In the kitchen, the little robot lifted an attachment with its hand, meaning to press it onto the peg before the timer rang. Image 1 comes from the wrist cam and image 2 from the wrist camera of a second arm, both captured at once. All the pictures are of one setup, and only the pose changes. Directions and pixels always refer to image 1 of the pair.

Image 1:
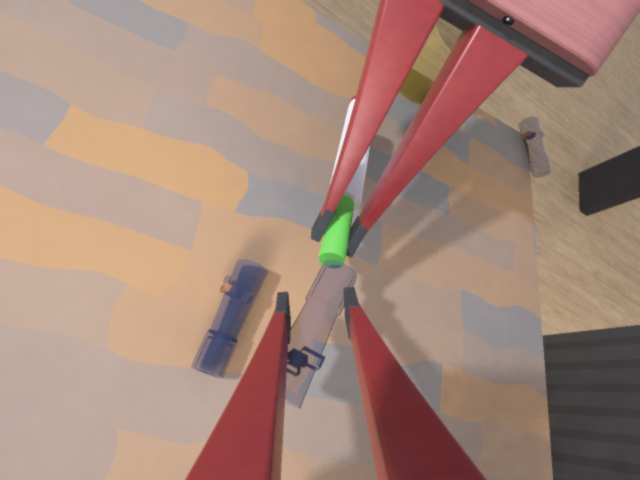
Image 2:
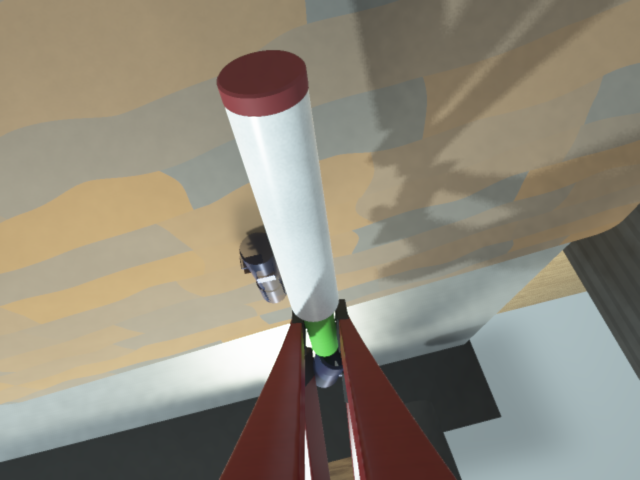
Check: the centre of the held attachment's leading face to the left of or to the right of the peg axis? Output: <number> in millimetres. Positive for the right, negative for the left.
5.4

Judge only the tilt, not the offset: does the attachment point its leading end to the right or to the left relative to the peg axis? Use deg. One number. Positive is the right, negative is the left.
14

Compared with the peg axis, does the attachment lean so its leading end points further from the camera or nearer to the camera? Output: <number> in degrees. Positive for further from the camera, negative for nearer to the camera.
-10
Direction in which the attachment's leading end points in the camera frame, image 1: [0.42, -0.79, 0.44]
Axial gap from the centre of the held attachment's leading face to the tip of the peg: 5.1 mm

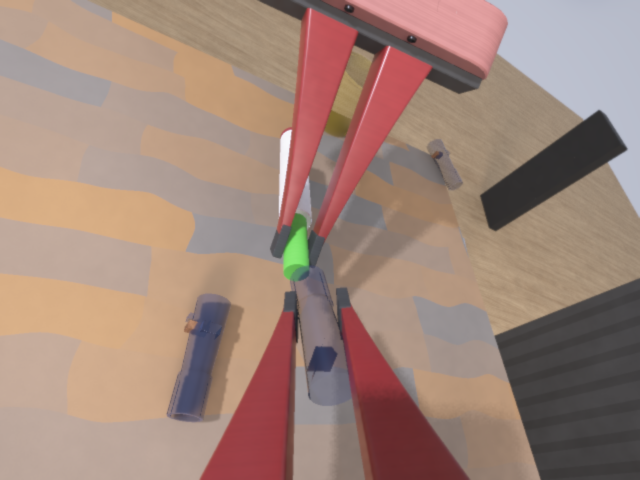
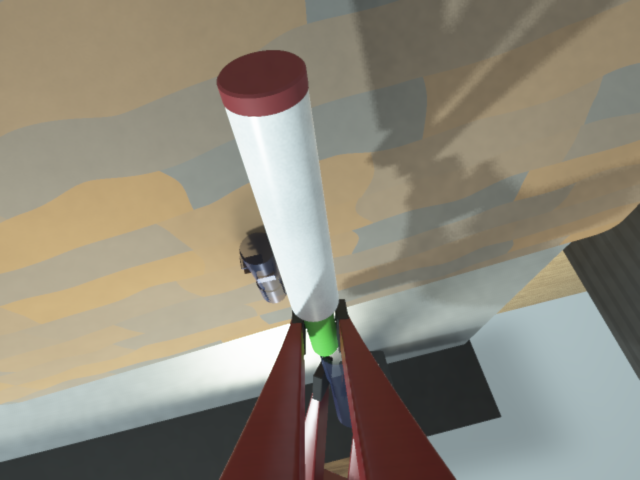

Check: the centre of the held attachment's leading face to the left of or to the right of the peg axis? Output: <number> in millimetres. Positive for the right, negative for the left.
5.5

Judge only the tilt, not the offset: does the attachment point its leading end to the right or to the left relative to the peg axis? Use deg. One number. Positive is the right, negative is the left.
-7

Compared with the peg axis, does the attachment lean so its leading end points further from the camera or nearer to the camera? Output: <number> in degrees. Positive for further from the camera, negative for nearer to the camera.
8
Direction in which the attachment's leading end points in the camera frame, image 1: [-0.18, -0.57, 0.80]
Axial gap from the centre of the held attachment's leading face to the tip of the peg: 4.0 mm

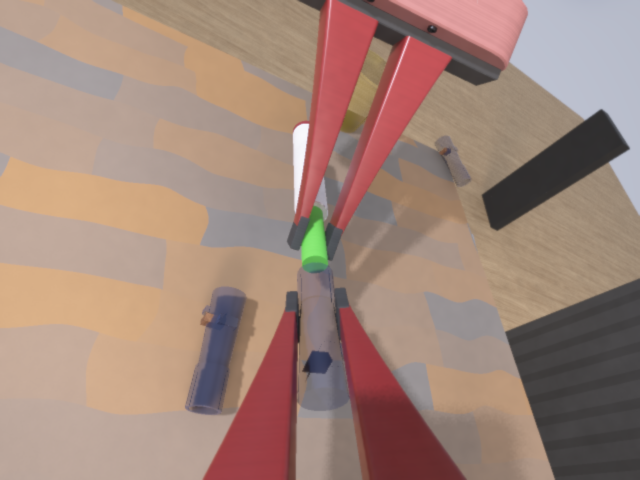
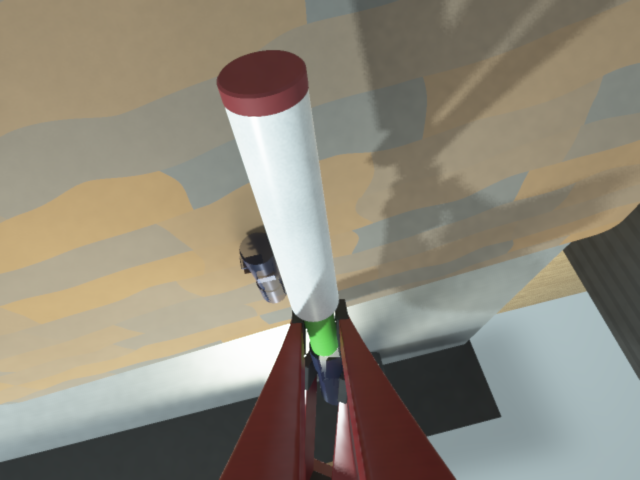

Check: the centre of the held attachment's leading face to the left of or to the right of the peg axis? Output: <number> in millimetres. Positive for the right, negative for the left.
-0.4

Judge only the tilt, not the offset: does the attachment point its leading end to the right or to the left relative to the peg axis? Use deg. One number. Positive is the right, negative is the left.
0

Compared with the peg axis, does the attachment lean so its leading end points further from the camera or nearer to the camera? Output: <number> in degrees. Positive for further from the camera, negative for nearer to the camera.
0
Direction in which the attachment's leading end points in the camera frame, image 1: [-0.06, -0.69, 0.72]
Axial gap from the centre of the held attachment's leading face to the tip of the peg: 5.0 mm

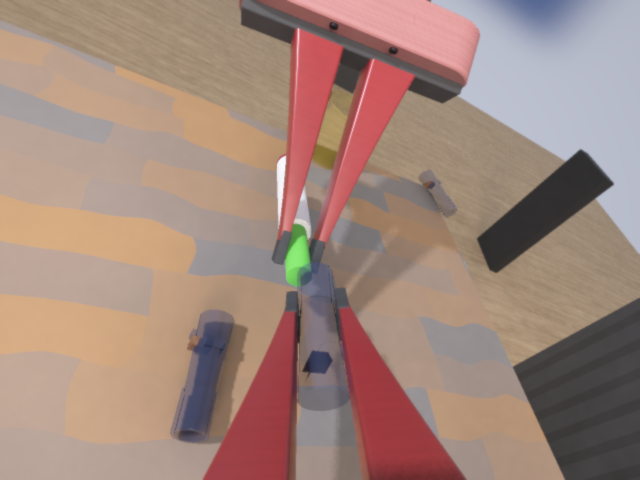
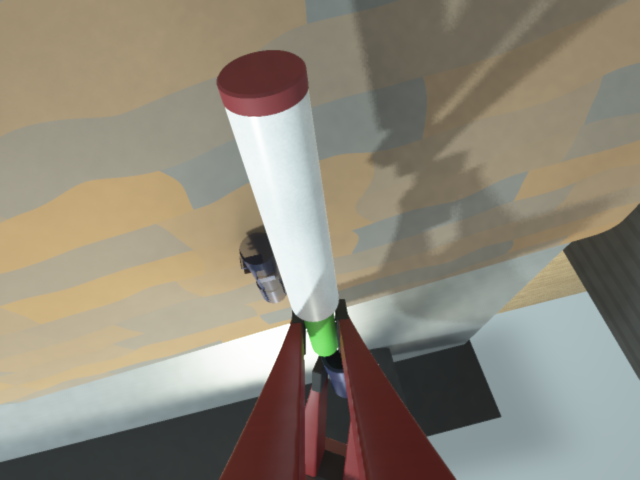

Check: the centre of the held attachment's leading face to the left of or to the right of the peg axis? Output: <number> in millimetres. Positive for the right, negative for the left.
8.2

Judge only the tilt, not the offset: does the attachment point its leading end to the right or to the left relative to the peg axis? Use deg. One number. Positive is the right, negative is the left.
3

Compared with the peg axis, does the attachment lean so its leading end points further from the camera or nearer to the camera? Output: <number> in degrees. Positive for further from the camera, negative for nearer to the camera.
-8
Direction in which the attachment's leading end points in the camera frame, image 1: [-0.06, -0.69, 0.72]
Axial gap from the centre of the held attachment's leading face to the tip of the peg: 2.2 mm

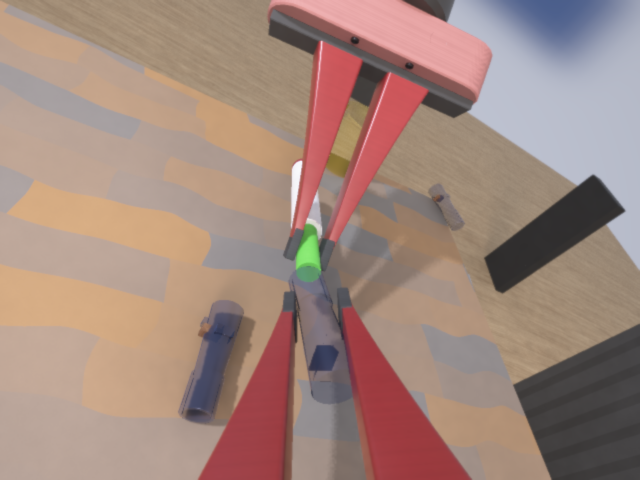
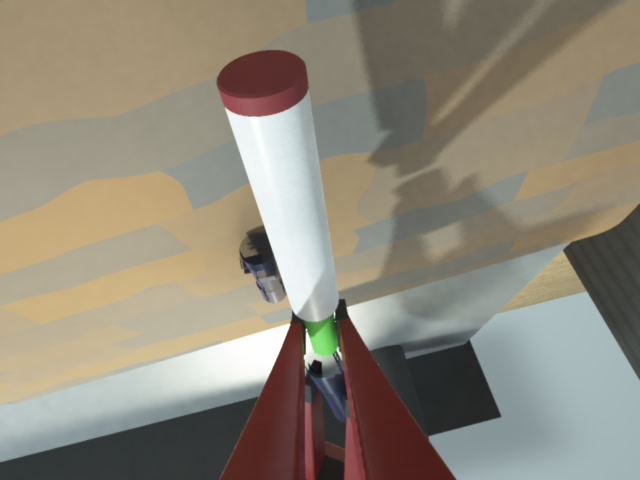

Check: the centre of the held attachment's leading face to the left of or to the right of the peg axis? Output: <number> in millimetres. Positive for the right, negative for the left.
-1.6

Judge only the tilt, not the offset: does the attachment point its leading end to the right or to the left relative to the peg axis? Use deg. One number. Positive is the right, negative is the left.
-9

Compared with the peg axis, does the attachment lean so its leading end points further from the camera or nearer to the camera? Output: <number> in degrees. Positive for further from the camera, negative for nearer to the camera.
0
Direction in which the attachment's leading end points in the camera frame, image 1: [-0.21, -0.54, 0.82]
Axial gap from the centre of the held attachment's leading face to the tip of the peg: 12.2 mm

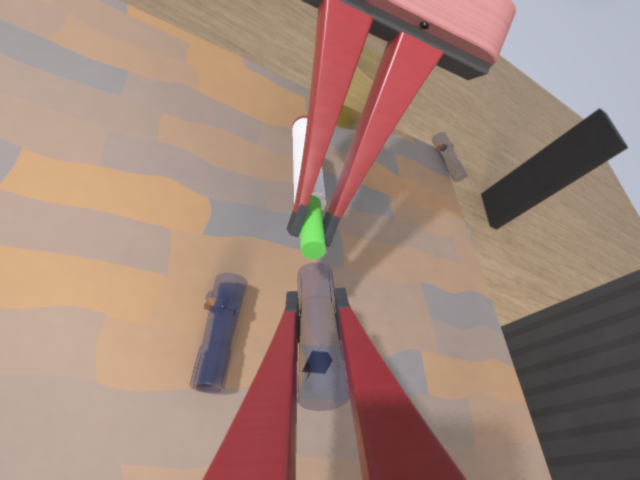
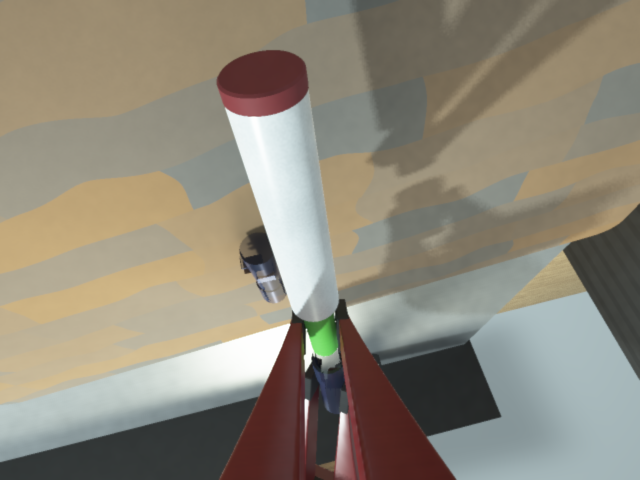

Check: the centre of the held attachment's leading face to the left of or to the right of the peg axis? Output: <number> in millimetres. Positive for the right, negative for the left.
0.0

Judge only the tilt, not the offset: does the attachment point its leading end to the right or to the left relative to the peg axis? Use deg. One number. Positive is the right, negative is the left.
0

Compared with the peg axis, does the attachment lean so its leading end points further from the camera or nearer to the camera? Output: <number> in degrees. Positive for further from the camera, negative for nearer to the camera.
0
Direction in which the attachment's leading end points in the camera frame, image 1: [-0.06, -0.69, 0.72]
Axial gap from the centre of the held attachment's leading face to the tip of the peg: 17.4 mm
